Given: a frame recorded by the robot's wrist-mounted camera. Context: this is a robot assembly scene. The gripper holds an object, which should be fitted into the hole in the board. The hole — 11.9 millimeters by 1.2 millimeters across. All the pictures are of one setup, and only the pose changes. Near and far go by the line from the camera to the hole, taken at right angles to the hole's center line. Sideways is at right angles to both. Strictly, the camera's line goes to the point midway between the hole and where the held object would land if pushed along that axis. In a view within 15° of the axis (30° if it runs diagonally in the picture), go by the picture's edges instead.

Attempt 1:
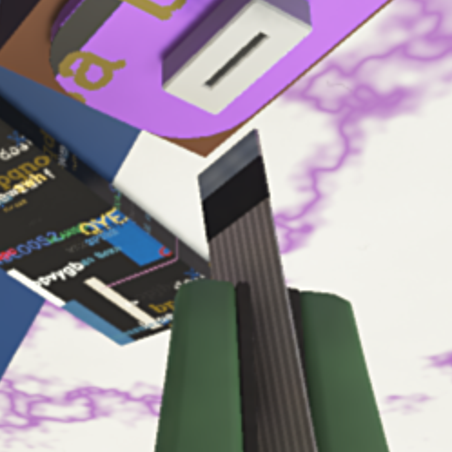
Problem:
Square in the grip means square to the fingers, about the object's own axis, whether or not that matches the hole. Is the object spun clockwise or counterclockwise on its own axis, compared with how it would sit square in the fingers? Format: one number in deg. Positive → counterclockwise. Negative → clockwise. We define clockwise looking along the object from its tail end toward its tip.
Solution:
-24
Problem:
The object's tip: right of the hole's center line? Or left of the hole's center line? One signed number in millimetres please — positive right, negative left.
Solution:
-1.5
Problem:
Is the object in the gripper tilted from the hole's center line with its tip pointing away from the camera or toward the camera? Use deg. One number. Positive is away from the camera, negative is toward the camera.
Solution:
-4
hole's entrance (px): (234, 61)
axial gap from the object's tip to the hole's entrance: 16.0 mm

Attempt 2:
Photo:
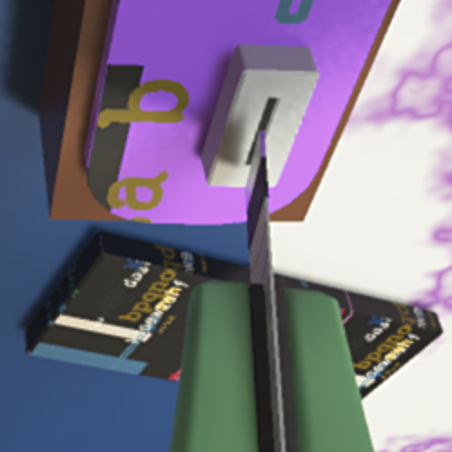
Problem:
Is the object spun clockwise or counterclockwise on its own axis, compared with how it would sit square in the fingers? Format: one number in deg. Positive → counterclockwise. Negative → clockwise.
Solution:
+6
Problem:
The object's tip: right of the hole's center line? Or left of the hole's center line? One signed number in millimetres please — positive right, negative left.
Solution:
-1.7
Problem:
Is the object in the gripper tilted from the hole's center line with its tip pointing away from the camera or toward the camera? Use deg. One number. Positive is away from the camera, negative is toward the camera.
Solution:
-2
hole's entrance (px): (261, 134)
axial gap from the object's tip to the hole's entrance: 3.5 mm

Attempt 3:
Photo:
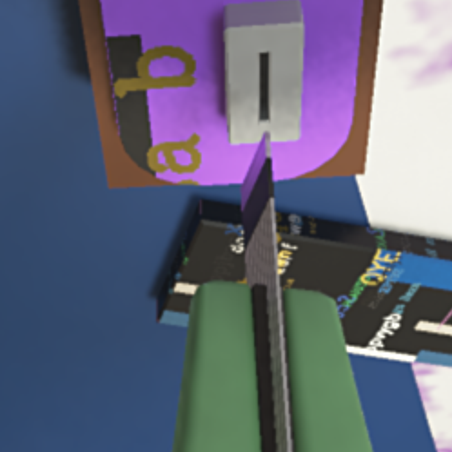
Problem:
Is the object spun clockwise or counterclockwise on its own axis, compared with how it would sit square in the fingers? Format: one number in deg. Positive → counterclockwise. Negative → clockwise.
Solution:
0
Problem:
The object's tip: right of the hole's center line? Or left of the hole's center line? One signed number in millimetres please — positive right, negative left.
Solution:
-2.0
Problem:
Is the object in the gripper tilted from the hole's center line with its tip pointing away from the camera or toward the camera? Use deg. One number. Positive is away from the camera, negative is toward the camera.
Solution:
-5
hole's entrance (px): (264, 89)
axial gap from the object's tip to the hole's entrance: 10.7 mm

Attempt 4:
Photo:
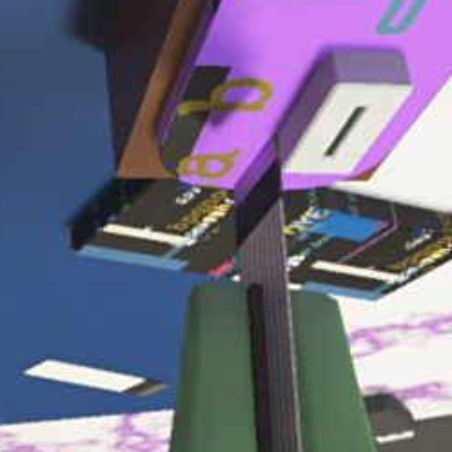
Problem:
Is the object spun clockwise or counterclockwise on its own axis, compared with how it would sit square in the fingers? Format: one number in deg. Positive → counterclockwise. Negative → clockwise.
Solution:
-10
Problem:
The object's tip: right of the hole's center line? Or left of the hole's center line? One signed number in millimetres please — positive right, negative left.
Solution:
-11.2
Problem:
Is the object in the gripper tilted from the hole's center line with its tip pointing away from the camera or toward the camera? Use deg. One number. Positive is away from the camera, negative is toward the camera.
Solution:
+10
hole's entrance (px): (344, 133)
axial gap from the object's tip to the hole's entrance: 1.8 mm

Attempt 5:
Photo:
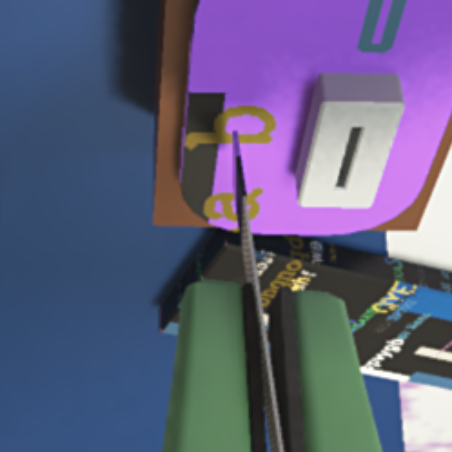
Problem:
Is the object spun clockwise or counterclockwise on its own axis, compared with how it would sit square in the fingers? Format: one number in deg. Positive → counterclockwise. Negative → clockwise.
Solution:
+15
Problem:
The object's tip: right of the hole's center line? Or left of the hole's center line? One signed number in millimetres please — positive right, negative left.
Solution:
-13.8
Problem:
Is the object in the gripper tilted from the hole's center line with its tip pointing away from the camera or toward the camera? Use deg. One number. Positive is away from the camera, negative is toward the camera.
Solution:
-1
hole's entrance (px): (348, 160)
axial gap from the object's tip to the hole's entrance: 0.2 mm

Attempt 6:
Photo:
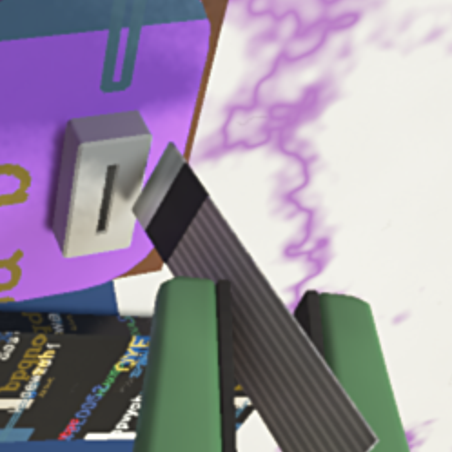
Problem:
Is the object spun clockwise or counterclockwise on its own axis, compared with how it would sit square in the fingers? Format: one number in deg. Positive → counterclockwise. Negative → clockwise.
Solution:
-16
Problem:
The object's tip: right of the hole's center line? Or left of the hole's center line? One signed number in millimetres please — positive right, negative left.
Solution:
+6.4
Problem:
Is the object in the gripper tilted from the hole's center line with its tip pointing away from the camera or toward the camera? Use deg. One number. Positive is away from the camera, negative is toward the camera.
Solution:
-2
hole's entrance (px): (106, 200)
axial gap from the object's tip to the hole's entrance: 1.1 mm

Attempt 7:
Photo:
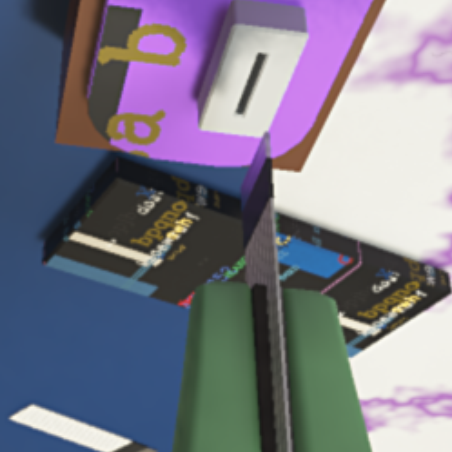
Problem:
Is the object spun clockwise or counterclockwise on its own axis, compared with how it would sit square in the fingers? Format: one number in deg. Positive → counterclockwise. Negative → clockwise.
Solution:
0
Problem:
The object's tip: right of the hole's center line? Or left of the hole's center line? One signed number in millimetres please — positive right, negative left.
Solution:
0.0
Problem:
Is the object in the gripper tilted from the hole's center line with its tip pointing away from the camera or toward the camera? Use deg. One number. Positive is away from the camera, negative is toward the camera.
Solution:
0
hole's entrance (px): (250, 86)
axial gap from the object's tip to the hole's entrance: 12.5 mm
